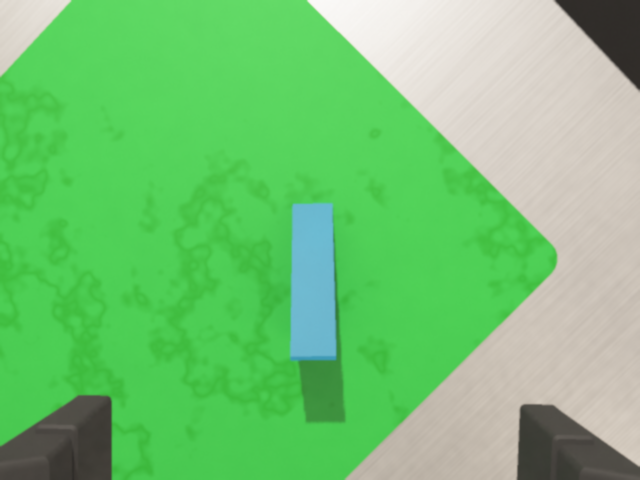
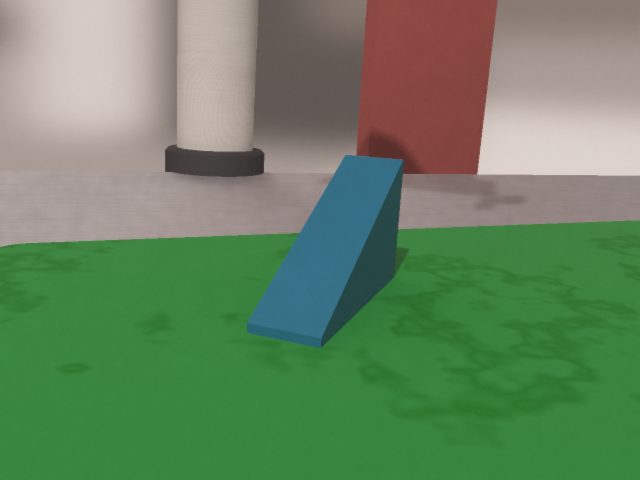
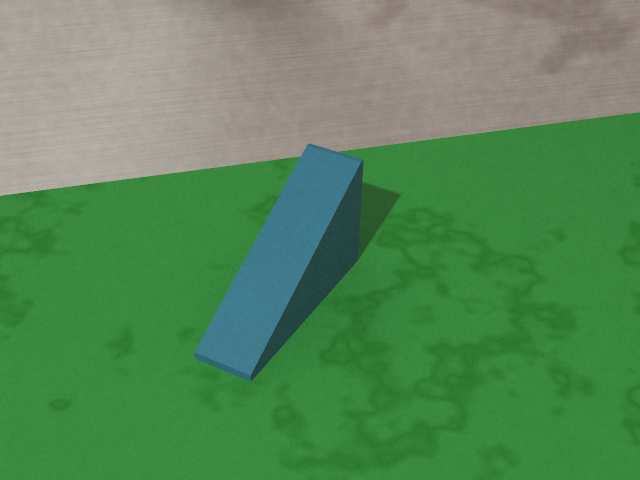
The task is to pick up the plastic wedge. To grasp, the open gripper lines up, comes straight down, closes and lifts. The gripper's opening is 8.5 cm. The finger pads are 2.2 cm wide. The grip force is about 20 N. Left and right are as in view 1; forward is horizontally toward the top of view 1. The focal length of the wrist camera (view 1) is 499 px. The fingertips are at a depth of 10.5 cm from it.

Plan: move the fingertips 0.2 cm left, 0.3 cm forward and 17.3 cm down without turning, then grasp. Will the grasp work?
Yes
